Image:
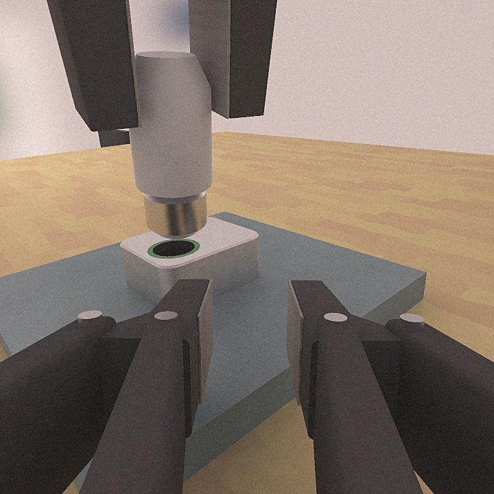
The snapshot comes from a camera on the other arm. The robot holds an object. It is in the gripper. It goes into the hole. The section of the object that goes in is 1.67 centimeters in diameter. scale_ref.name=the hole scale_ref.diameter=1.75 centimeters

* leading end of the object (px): [177, 228]
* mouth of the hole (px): [173, 248]
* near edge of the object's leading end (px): [178, 239]
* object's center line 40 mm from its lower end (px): [167, 75]
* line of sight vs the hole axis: 69°
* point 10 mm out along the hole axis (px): [171, 225]
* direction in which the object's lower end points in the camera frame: [-0.04, 0.85, 0.53]
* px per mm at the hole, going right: 2.4
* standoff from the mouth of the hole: 25.0 mm
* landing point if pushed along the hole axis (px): [186, 305]
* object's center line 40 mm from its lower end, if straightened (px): [158, 73]
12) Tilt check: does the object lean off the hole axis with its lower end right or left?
left
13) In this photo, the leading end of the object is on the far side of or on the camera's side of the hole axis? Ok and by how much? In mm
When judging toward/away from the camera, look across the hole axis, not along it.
camera's side, 49.1 mm
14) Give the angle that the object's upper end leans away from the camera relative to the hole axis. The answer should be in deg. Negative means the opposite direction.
-10
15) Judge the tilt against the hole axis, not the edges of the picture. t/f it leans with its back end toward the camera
true
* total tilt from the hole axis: 11°
